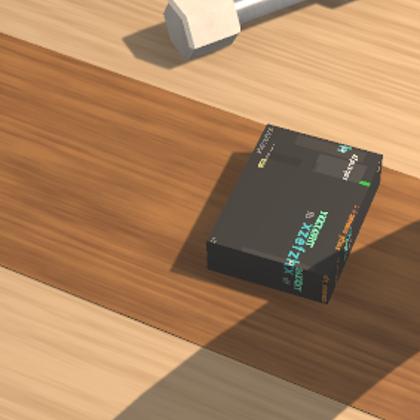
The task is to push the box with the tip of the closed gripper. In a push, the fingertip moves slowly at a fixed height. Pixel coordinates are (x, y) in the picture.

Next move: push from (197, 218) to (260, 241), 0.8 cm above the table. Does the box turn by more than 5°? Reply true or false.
true
